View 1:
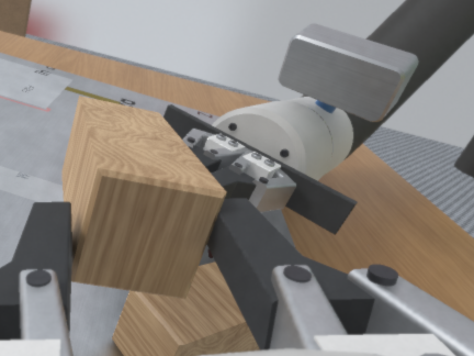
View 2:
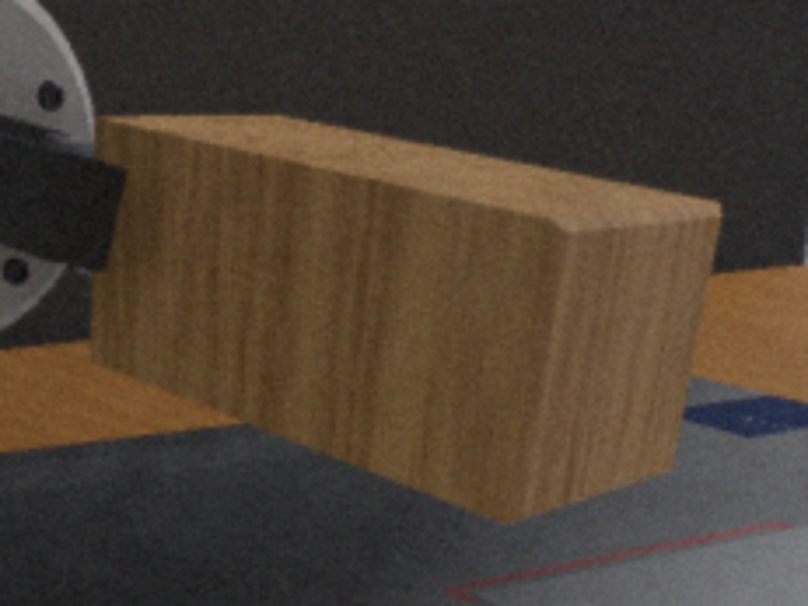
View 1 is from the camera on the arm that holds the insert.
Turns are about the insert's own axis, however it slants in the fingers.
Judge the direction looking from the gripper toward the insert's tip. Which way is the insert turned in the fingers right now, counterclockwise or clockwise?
Clockwise

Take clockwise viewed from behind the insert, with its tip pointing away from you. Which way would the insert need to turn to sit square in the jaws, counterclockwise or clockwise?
Counterclockwise

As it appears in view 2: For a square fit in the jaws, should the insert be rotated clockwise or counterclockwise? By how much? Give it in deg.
Clockwise, 14°
